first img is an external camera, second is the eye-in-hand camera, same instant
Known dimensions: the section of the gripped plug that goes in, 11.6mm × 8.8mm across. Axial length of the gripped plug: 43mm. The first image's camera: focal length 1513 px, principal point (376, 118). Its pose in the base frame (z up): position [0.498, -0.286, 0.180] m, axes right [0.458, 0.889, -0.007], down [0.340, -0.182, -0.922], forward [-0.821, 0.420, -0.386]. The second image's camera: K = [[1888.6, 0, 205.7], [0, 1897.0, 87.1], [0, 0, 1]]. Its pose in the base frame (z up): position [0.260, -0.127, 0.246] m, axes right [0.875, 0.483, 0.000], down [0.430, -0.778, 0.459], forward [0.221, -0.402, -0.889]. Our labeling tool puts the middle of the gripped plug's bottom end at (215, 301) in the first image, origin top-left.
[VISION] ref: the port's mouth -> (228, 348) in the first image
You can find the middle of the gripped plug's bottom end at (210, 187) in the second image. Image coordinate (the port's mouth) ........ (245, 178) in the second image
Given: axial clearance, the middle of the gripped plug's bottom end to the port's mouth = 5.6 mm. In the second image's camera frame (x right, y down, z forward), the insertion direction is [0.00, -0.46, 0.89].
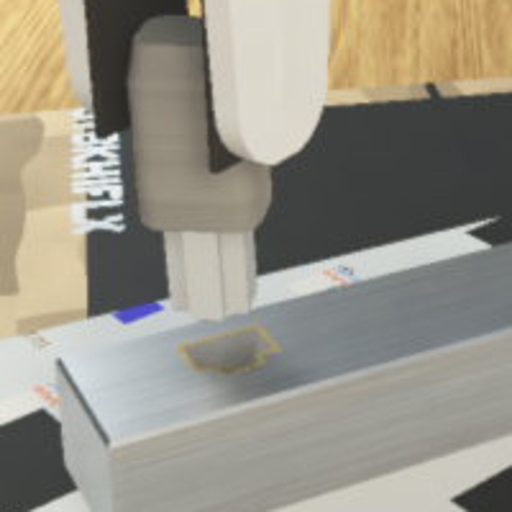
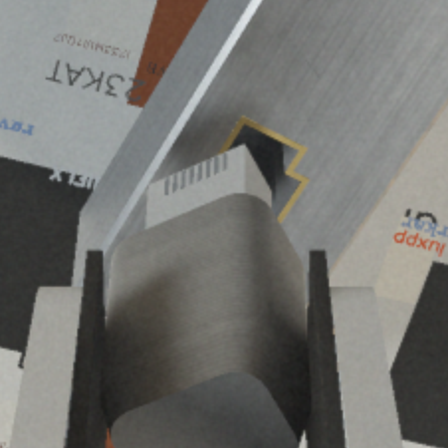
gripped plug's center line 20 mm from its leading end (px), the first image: (204, 180)
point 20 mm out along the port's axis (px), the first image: (221, 226)
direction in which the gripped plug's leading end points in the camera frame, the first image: [0.03, 0.92, 0.40]
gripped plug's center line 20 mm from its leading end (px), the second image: (207, 293)
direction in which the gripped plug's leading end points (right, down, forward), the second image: [0.01, -0.48, 0.88]
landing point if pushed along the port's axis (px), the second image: (209, 161)
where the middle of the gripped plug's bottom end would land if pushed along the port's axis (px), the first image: (216, 334)

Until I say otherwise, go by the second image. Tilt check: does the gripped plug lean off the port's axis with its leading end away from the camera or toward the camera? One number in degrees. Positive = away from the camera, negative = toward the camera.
-1

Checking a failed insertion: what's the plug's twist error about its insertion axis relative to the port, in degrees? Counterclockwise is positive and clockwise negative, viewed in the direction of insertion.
-34°

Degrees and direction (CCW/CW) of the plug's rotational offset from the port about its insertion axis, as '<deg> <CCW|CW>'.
34 CW

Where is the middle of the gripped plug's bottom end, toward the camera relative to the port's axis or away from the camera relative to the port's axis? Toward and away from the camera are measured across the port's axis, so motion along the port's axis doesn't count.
toward

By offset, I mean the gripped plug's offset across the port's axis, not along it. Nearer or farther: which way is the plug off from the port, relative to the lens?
Nearer

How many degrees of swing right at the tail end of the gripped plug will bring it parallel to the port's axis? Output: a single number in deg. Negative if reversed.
1

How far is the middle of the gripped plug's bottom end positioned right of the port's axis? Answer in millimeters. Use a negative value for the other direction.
-4

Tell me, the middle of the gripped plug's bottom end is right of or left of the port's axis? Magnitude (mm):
4 mm left
